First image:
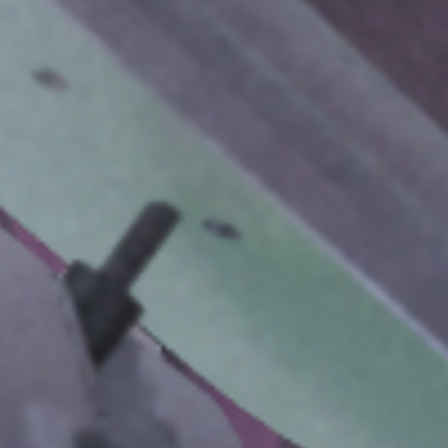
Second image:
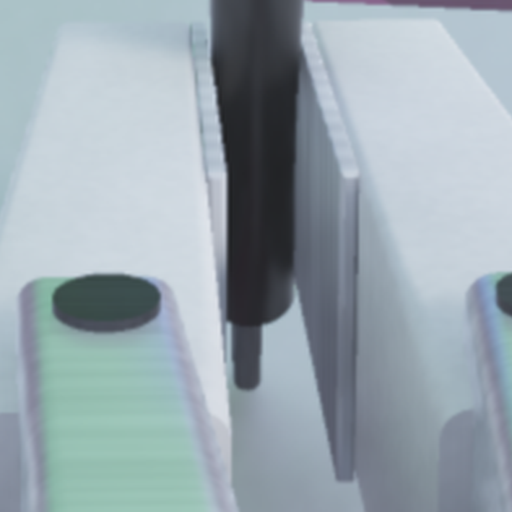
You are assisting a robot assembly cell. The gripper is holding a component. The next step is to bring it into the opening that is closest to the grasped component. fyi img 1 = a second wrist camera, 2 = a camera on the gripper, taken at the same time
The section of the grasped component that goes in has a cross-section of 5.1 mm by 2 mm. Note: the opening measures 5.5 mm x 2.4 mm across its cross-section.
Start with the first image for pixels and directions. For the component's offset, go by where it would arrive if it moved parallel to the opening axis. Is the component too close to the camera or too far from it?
Too close
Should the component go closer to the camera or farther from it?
Farther
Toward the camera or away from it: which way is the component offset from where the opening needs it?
Toward
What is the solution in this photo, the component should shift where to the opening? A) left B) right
B
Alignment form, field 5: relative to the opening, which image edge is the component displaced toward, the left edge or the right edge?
Left edge
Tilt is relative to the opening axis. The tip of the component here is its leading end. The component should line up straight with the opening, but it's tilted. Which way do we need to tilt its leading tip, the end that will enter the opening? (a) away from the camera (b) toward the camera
a
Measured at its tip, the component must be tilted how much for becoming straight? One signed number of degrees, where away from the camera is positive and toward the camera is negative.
+3°
